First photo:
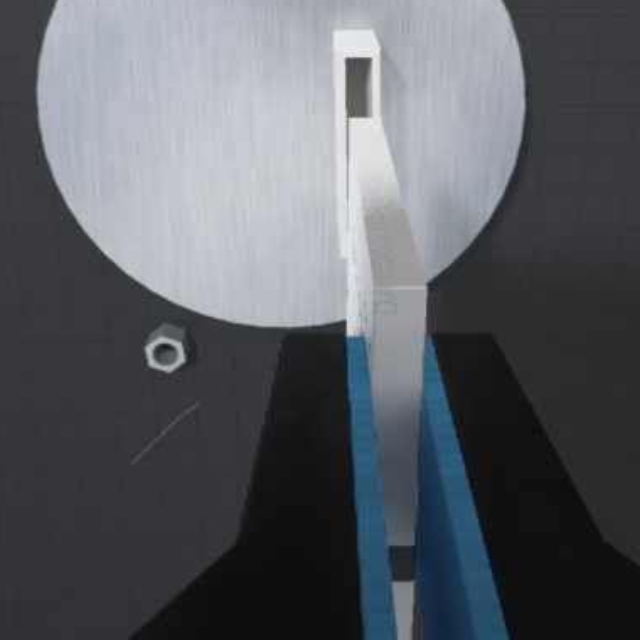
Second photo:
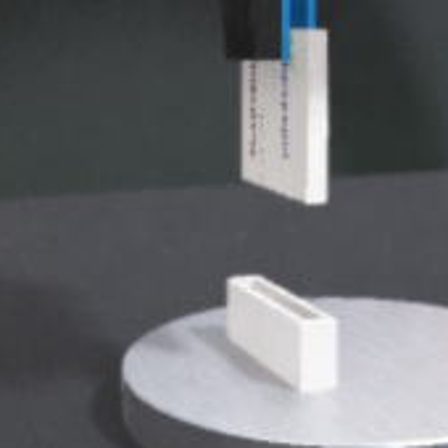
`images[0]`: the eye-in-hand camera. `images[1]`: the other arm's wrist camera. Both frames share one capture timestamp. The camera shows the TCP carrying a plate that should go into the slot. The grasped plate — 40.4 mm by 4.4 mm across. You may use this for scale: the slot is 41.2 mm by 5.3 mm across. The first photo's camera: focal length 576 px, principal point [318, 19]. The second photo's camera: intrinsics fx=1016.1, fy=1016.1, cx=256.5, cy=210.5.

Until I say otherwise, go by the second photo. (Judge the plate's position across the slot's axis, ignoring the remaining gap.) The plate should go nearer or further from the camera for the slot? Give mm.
Nearer, 1.9 mm.
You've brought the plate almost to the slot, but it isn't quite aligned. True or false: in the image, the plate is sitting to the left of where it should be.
False
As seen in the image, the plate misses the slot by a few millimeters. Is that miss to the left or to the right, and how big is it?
To the right, 0.9 mm
